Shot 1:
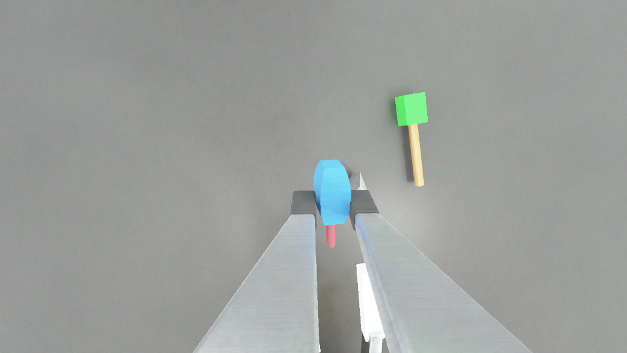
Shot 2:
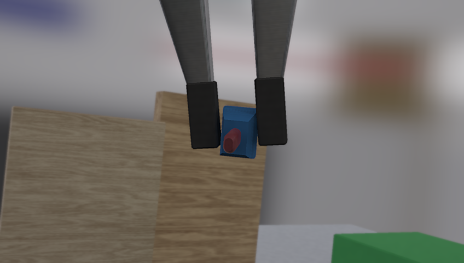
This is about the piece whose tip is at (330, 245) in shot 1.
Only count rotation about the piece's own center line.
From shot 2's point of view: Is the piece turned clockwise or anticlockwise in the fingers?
Clockwise
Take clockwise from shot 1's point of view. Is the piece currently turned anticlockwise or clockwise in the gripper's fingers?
Anticlockwise
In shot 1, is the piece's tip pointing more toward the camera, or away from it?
Away
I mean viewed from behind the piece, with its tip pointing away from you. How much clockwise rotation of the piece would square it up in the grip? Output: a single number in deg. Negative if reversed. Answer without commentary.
+9
